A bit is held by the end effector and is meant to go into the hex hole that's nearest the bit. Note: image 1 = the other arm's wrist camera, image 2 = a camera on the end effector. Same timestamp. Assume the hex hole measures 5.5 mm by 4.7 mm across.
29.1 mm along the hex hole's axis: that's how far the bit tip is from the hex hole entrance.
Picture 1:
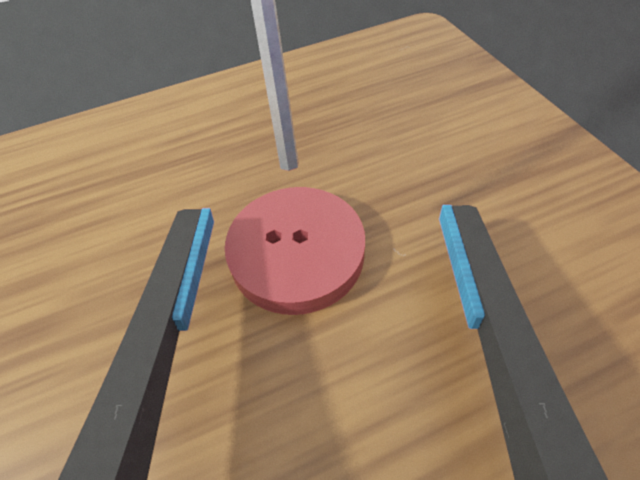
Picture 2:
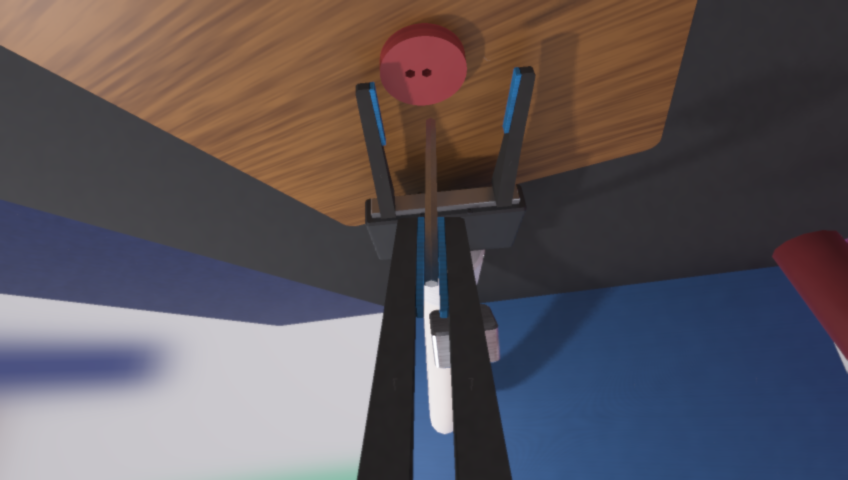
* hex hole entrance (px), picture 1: (300, 236)

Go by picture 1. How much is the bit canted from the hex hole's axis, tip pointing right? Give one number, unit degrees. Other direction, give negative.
0

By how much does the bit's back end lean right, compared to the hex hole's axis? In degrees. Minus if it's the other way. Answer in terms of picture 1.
0
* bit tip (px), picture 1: (289, 166)
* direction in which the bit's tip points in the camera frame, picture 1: [0.11, 0.80, 0.59]
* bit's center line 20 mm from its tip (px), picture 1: (276, 85)
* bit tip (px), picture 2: (430, 122)
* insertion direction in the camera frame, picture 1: [0.06, 0.59, 0.81]
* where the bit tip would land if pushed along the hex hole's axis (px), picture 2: (427, 72)

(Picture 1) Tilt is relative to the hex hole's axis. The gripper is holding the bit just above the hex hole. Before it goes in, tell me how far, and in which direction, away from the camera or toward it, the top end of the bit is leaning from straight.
18 degrees, away from the camera
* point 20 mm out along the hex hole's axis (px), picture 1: (293, 191)
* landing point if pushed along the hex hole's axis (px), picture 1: (300, 236)
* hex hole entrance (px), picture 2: (426, 72)
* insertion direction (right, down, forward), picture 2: [-0.06, -0.94, 0.35]
